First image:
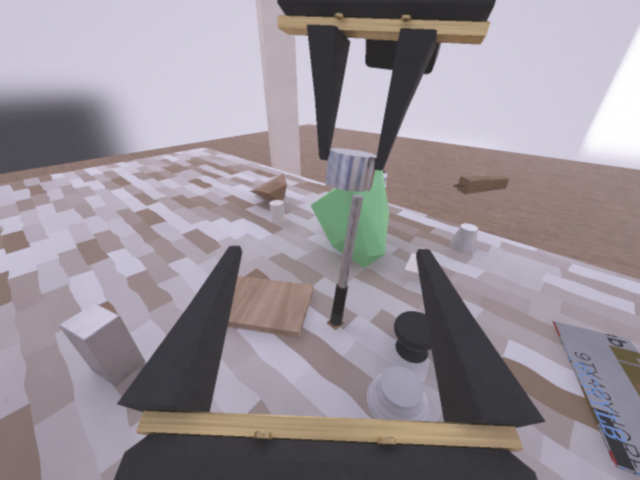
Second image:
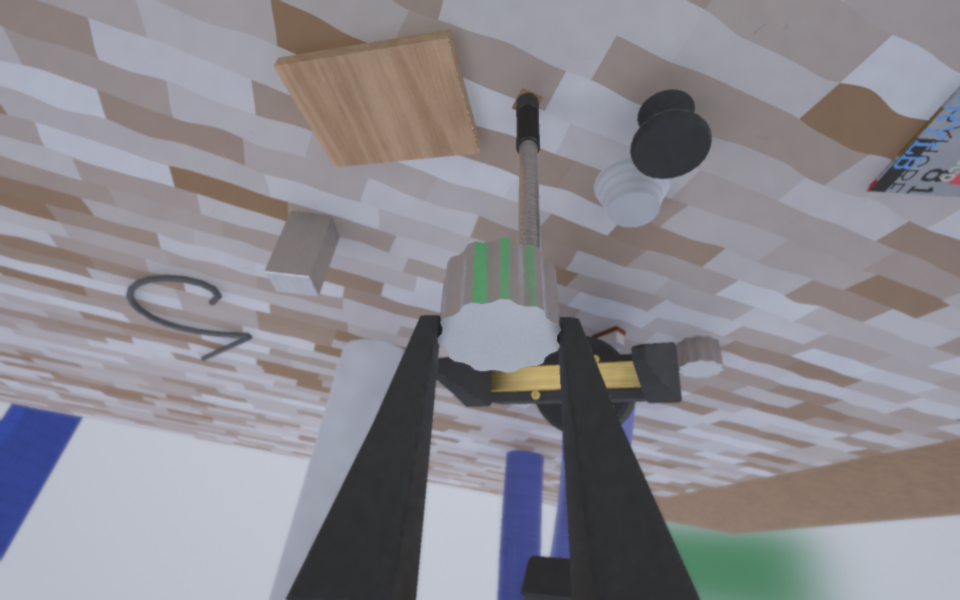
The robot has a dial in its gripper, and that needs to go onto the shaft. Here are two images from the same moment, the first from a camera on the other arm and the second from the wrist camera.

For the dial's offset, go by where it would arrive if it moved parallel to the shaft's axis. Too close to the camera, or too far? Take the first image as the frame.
Too far.

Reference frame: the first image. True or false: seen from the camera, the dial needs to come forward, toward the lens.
True

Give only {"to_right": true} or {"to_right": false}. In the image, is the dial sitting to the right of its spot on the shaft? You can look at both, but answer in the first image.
{"to_right": false}
